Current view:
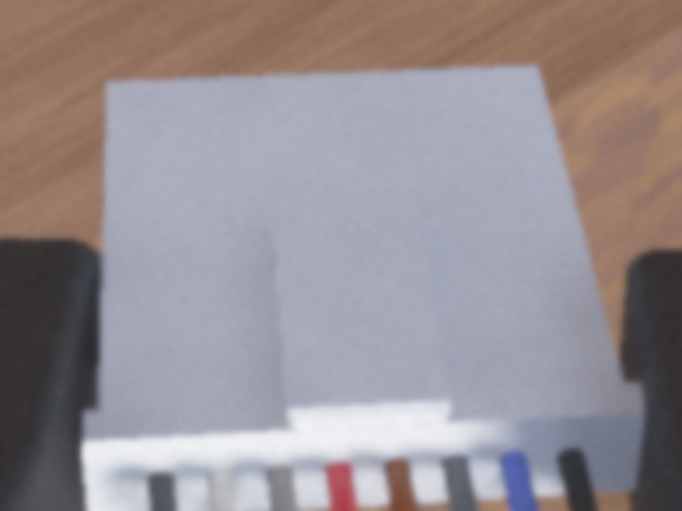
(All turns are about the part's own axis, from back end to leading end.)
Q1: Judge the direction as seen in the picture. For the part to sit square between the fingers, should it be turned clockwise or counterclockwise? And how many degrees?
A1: 2° counterclockwise
